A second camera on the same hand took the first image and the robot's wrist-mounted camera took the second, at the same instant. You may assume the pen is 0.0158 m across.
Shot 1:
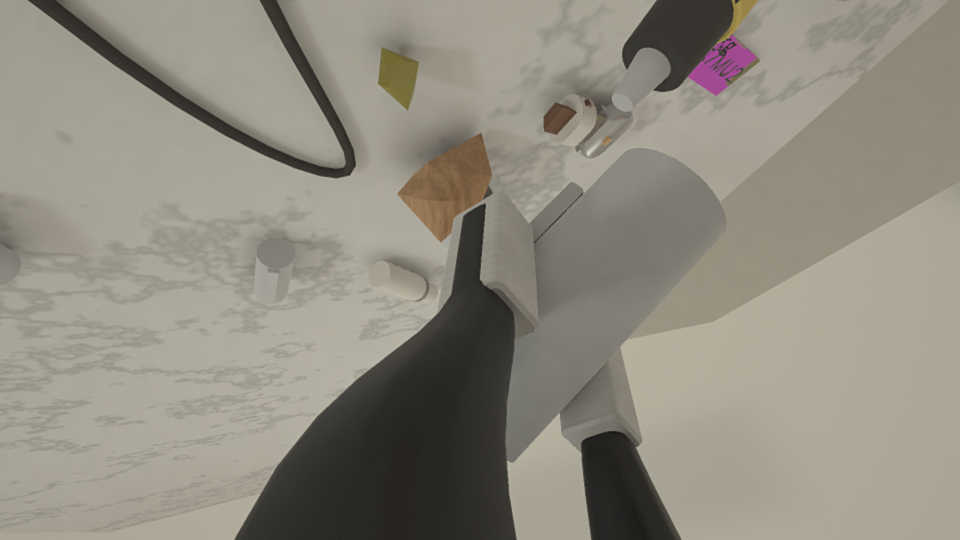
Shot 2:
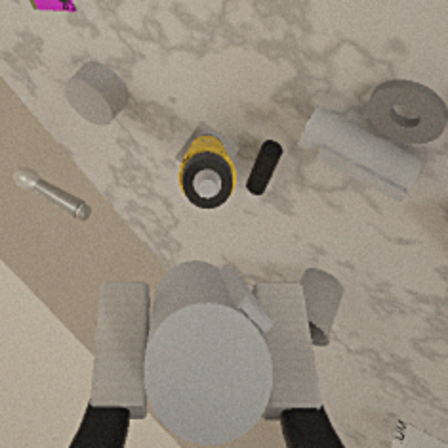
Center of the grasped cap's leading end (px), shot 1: (669, 194)
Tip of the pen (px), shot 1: (622, 102)
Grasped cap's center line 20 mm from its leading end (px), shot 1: (581, 288)
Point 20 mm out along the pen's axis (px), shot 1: (563, 176)
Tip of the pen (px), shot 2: (207, 188)
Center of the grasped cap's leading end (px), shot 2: (195, 305)
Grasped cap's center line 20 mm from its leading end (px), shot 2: (200, 328)
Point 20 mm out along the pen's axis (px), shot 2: (207, 200)
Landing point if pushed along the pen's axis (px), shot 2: (197, 279)
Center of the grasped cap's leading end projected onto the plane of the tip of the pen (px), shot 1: (737, 102)

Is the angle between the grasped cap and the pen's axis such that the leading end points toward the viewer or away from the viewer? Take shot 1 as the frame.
Toward

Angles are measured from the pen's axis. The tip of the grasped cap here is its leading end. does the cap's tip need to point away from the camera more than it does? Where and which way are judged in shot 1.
yes

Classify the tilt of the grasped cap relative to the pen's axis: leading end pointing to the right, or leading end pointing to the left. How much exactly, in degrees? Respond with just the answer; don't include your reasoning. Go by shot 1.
7° right

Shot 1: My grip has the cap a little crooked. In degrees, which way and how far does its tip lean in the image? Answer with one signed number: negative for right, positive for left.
-7°

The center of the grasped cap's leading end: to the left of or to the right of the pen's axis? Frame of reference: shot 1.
Right

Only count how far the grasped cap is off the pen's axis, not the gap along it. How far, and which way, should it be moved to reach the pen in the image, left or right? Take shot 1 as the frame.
16.1 mm left

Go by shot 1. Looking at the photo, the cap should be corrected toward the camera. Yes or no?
No
